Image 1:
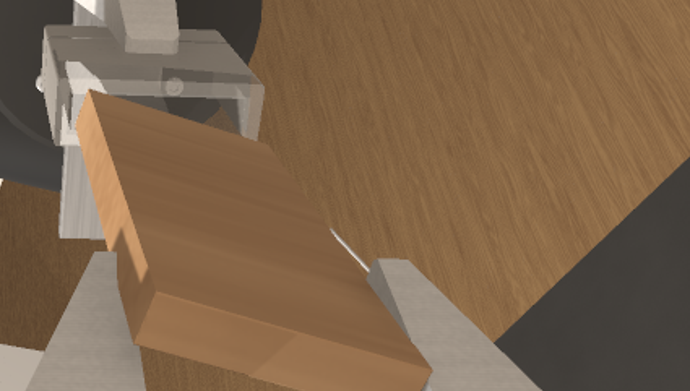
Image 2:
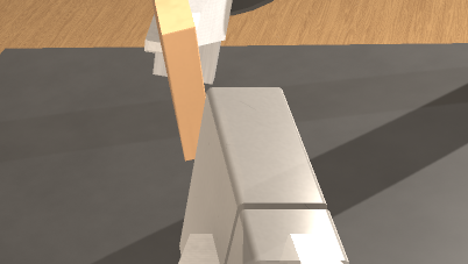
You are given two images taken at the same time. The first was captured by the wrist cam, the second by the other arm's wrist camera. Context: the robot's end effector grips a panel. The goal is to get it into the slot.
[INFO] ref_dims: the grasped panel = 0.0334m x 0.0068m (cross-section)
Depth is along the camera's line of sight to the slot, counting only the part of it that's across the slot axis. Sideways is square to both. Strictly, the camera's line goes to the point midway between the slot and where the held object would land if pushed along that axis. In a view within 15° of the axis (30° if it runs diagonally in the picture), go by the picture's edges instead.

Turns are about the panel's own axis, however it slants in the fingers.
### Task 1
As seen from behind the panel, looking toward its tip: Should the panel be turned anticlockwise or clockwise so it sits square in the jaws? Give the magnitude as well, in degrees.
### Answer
anticlockwise, 16°

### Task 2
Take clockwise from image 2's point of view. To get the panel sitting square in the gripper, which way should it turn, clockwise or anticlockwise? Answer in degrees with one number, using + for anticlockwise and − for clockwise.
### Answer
-16
